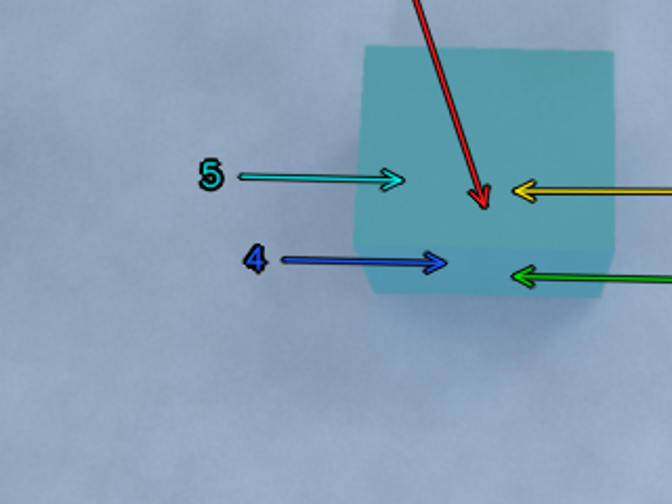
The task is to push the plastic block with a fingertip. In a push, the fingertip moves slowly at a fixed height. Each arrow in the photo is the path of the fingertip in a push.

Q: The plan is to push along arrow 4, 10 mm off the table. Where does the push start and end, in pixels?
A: From (284, 259) to (443, 263)

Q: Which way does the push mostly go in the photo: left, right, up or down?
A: right

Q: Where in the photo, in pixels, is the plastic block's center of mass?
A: (488, 177)

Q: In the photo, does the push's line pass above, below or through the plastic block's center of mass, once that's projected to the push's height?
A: Below it

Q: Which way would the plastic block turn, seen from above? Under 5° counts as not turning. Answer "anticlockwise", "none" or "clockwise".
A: anticlockwise
